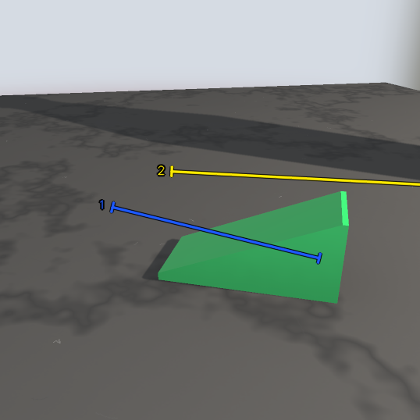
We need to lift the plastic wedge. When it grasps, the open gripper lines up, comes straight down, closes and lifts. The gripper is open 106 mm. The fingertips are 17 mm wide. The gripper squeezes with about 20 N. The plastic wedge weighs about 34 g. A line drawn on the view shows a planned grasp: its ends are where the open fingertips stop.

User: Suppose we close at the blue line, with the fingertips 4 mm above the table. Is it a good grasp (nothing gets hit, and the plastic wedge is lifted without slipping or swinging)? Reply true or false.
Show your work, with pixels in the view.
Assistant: Open fingertips: [112, 207] and [319, 258]
Way in: a finger hits the plastic wedge at [337, 193].
Answer: false
